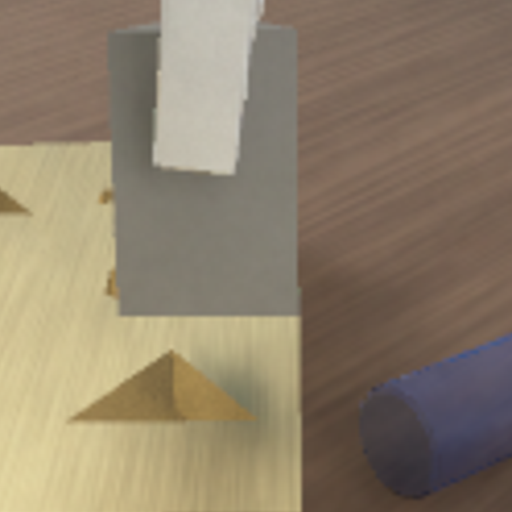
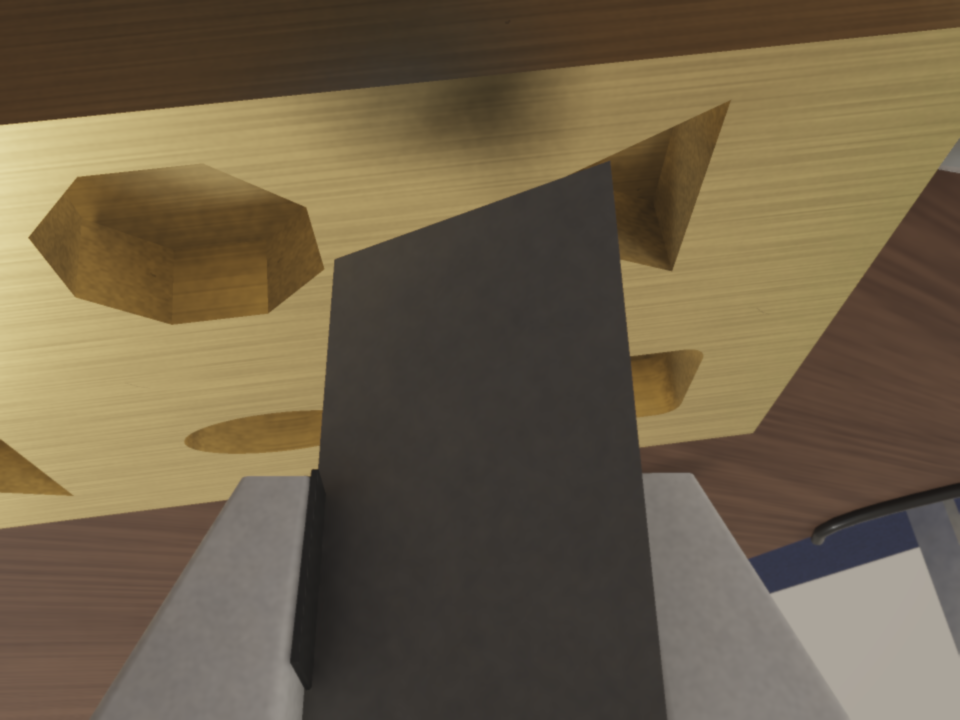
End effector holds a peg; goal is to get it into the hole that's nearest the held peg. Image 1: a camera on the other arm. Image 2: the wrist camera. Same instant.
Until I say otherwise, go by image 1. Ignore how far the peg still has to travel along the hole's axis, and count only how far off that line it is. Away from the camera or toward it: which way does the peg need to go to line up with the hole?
toward
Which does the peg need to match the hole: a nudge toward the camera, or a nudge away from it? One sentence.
It needs a nudge toward the camera.
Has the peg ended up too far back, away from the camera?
Yes
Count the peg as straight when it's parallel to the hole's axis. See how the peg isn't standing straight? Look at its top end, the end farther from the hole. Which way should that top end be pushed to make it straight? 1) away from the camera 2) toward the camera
2
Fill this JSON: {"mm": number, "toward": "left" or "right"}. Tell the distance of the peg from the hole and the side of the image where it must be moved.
{"mm": 10.6, "toward": "left"}
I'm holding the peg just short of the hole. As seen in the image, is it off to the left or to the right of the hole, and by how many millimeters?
To the right, 10.6 mm
